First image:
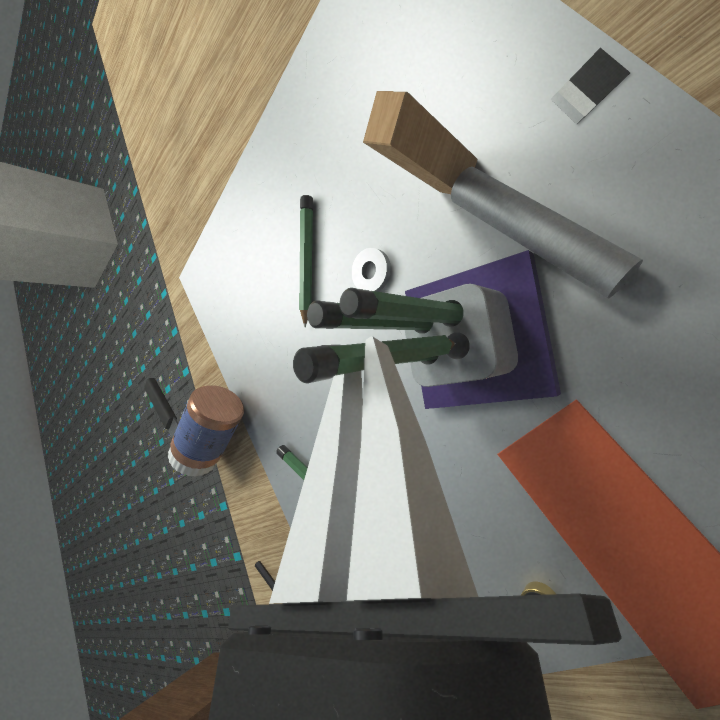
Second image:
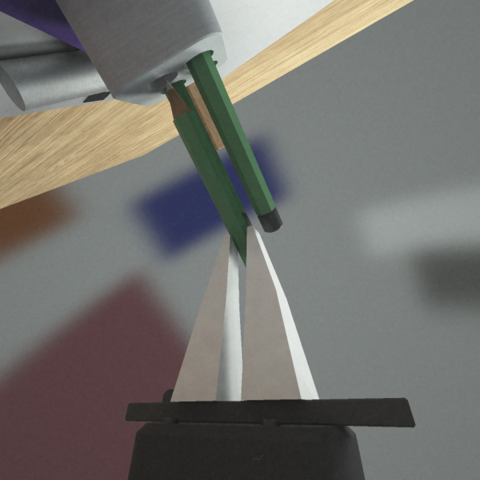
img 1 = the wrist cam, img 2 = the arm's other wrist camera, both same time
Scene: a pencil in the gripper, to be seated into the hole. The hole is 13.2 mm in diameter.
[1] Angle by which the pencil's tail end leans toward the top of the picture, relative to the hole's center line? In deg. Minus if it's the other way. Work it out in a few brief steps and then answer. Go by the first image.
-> Leading end at [454, 343]
50 mm back along its center line: [401, 351]
If it were straight, that would be at [398, 345]
The difference has a component of 5.8 px toward the bottom of the picture
At about 2.6 px/mm, that's 5.8 / 2.6 = 2.2 mm
Its tail end leans asin(2.2 / 50) = 3° that way, so its leading end points toward the top of the picture
=> -3
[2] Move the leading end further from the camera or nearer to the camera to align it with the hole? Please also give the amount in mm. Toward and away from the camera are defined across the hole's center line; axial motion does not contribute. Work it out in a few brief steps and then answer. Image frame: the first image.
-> The first image: leading end at [454, 343], hole at [456, 345]
The second image: leading end at [166, 81], hole at [163, 81]
Let g be the gap along the axis, d the offset away from the first image's camera, and s the offset downward in the first image
s ≈ -1.2 mm
In the first image it looks 1.0 mm out along the axis: 0.41 g + 0.91 d + 0.01 s = 1.0
In the second image it looks 0.4 mm out along the axis: 0.97 g - 0.01 d - 0.24 s = 0.4
Solving: g = 0.1 mm, d = 1.1 mm
=> Nearer, 1.1 mm
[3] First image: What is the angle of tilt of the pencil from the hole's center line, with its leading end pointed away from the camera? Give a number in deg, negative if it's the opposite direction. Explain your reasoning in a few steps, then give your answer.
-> Leading end at [454, 343]
50 mm back along its center line: [401, 351]
If it were straight, that would be at [398, 345]
The difference has a component of 2.1 px nearer to the camera
At about 2.2 px/mm, that's 2.1 / 2.2 = 1.0 mm
Its tail end leans asin(1.0 / 50) = 1° that way, so its leading end points further from the camera
=> 1
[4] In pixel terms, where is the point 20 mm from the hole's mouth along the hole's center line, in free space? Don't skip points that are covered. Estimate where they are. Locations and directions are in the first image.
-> [437, 346]
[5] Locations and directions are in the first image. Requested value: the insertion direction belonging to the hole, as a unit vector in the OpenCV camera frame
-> [0.62, -0.05, 0.78]
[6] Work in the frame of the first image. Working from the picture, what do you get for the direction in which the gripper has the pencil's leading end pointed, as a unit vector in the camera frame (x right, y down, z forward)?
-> [0.61, -0.09, 0.79]
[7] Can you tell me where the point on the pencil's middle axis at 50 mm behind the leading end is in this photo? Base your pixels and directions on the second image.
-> [220, 193]
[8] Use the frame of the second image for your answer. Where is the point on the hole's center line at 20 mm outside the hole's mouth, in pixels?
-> [188, 130]
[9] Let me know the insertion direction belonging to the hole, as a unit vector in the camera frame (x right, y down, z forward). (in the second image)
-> [-0.43, -0.83, -0.36]
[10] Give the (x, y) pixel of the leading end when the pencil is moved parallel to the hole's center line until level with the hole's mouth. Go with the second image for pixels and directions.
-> [166, 80]
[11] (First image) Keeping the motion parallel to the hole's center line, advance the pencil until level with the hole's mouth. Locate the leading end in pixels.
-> [454, 343]
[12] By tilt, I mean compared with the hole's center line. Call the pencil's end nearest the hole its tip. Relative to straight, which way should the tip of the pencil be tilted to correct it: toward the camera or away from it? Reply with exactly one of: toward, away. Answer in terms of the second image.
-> toward
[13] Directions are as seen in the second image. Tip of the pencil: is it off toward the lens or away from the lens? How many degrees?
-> Away from the lens, 3°
